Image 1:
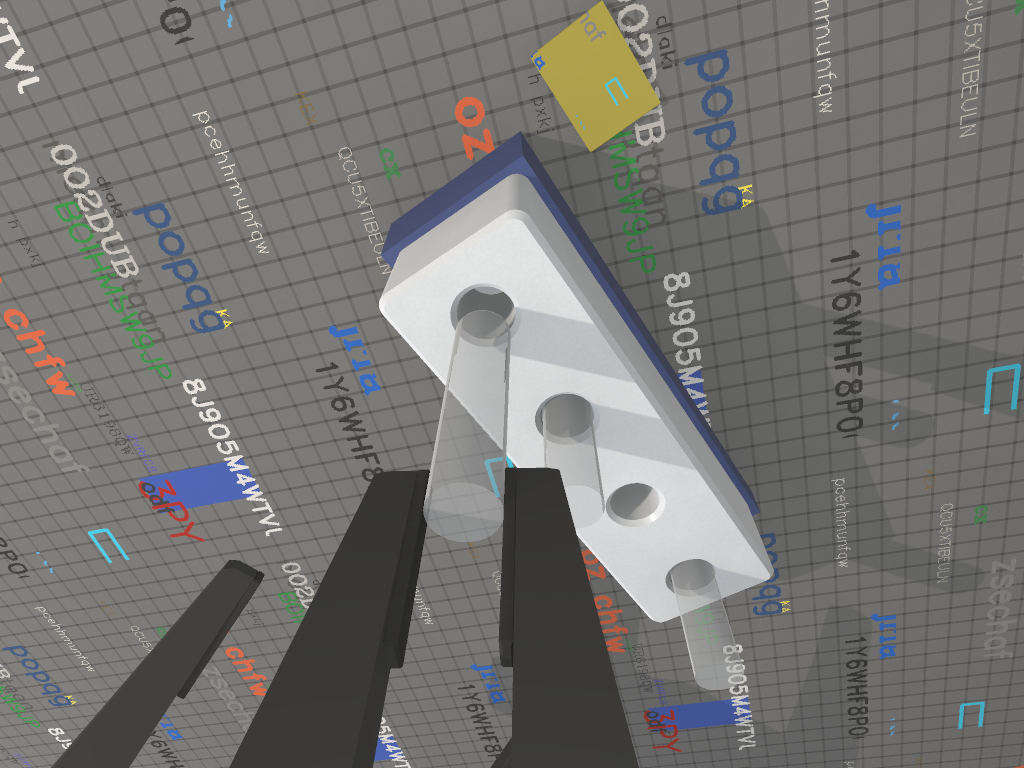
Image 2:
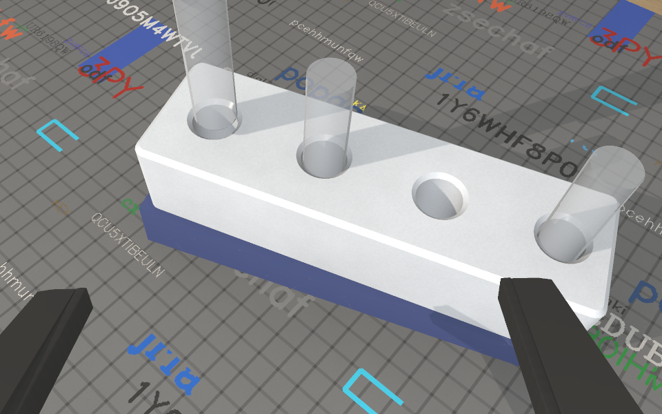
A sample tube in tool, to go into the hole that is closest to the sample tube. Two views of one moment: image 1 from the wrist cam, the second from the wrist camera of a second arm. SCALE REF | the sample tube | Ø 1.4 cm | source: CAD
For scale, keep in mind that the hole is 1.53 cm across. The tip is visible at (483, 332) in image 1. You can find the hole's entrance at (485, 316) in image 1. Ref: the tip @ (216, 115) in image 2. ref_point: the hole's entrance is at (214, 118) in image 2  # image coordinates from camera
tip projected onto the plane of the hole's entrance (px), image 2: (217, 124)
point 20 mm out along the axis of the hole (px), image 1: (481, 355)
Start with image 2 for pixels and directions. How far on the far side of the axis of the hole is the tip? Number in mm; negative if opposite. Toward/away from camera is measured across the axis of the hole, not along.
-2.6
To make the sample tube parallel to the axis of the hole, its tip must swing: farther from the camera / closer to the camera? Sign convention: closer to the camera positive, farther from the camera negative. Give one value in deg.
0
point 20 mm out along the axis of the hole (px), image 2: (208, 75)
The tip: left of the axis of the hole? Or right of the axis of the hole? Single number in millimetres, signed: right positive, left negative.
+0.6
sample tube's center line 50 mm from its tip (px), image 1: (469, 457)
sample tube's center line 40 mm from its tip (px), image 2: (202, 16)
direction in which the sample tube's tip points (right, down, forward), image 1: [0.02, -0.54, 0.84]
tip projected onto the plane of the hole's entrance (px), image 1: (484, 325)
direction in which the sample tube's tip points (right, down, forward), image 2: [-0.06, 0.54, 0.84]
